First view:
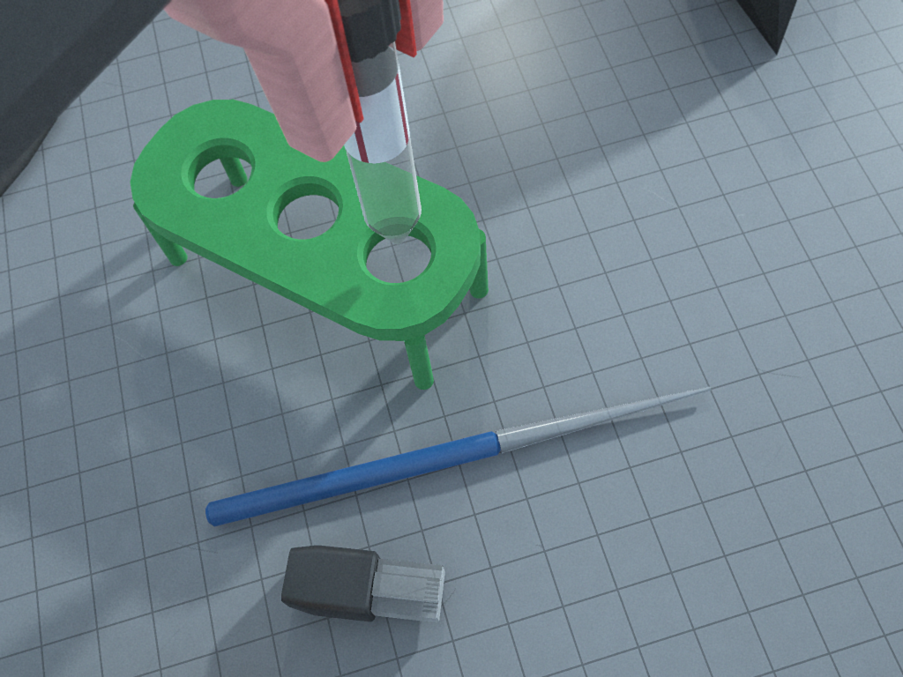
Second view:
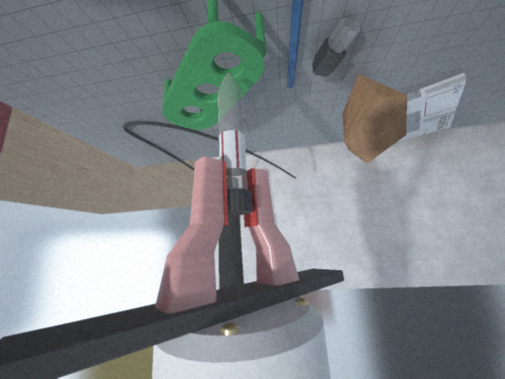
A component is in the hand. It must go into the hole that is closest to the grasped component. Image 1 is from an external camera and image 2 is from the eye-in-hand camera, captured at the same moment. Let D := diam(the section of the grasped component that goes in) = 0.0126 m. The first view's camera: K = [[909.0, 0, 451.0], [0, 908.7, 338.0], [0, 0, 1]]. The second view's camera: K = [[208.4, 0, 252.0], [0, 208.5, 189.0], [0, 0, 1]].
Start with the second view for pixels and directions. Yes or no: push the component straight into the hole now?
Yes. It's lined up and straight, so guide it straight in.
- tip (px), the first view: x=398, y=238
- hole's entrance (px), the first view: x=396, y=250
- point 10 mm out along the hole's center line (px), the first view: x=391, y=227
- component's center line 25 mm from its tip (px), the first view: x=384, y=173
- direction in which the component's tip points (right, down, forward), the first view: [0.06, 0.42, 0.90]
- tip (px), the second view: x=229, y=74
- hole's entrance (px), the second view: x=227, y=66
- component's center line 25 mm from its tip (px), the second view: x=231, y=115
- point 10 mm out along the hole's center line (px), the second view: x=228, y=81
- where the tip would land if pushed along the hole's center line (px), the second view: x=228, y=65
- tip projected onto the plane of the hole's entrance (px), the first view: x=401, y=252
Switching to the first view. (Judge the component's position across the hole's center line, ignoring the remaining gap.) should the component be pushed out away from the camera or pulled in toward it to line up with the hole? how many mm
pushed out away from the camera, 0.9 mm
